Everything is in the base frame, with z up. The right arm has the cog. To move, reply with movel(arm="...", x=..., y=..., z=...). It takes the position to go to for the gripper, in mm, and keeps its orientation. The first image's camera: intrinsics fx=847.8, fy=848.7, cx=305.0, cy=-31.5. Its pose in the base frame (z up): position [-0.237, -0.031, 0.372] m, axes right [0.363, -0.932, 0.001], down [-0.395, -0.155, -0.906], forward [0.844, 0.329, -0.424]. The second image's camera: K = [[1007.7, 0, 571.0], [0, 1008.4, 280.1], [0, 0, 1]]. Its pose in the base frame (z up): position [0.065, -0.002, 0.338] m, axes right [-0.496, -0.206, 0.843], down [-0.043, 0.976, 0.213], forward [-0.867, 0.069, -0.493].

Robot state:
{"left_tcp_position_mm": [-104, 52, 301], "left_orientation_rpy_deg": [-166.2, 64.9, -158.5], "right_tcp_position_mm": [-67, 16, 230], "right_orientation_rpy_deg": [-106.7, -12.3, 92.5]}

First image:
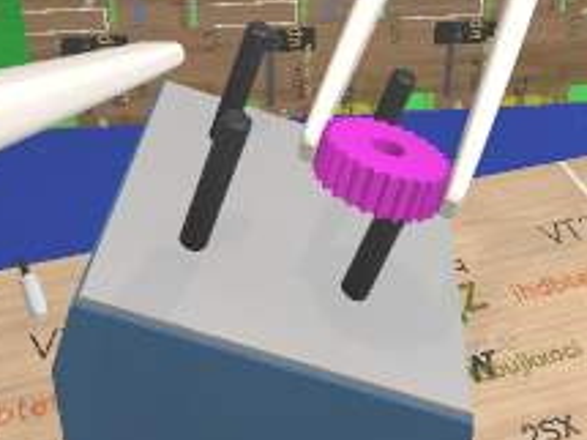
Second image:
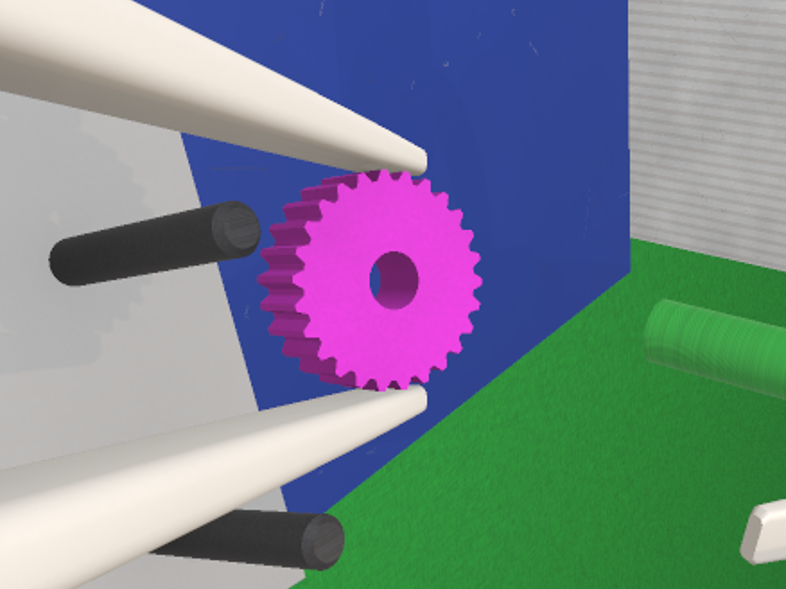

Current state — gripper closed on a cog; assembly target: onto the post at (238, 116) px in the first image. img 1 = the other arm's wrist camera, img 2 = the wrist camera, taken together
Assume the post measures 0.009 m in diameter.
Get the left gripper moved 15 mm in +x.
movel(arm="left", x=-89, y=52, z=301)
